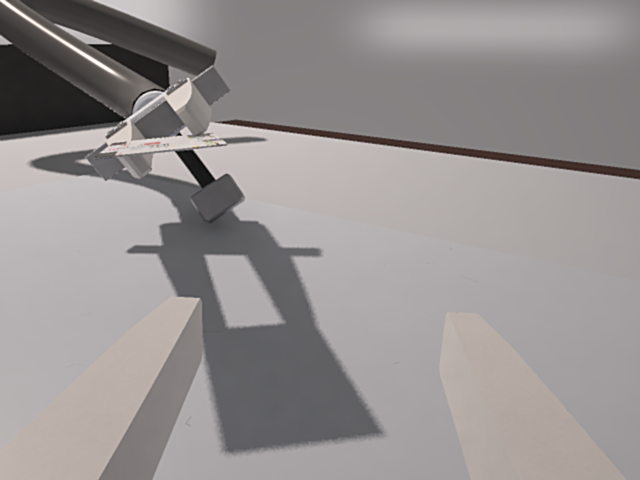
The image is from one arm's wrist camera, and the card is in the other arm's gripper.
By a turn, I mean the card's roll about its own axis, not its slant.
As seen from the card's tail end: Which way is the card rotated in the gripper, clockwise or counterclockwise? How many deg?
Counterclockwise, 30°

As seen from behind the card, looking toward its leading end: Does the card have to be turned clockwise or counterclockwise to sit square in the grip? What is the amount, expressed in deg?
Clockwise, 30°
